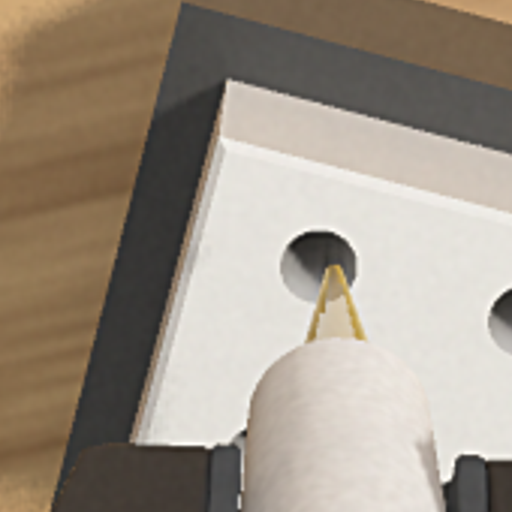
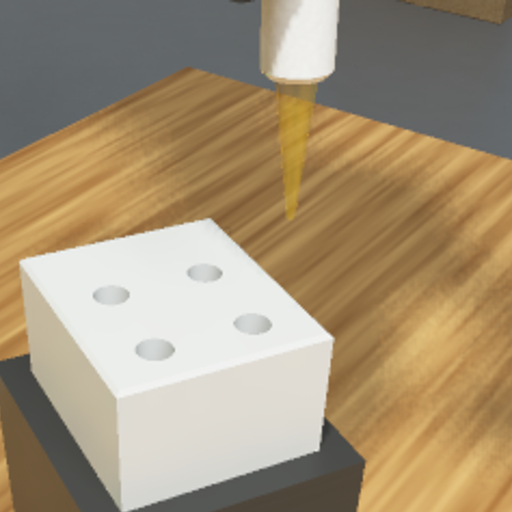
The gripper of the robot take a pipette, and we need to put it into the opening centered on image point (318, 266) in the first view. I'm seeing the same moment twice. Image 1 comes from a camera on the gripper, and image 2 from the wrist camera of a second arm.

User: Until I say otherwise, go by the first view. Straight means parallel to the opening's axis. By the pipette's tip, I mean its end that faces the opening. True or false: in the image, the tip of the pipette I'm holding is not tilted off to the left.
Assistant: True
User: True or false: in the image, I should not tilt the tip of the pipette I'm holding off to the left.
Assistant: False
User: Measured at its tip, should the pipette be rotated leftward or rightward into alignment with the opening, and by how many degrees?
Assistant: Leftward, 2°
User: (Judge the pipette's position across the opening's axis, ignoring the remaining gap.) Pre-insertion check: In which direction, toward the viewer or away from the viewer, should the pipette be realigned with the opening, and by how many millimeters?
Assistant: Away from the viewer, 6.5 mm
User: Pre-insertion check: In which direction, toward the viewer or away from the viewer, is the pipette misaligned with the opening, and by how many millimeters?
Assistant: Toward the viewer, 6.5 mm
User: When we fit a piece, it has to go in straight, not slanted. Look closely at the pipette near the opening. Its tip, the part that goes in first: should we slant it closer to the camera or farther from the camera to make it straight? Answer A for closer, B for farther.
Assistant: B
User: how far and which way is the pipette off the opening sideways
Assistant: 1.1 mm right
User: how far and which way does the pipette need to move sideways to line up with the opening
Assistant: 1.1 mm left
